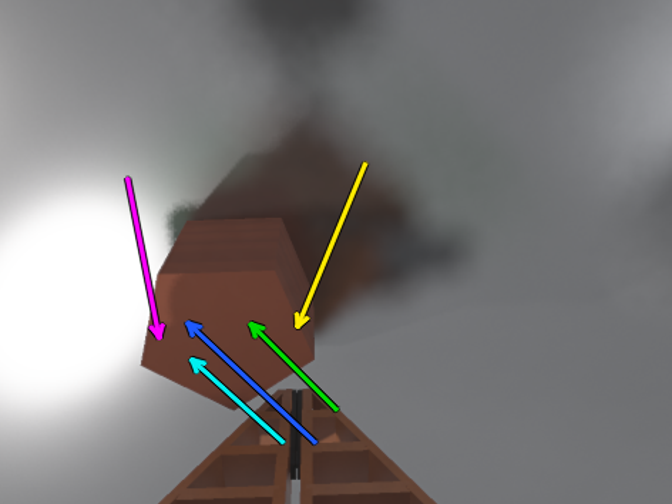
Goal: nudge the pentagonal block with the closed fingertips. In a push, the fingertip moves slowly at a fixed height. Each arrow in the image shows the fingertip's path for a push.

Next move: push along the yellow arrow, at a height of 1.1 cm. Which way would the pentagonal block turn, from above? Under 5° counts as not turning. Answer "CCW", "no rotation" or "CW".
CW
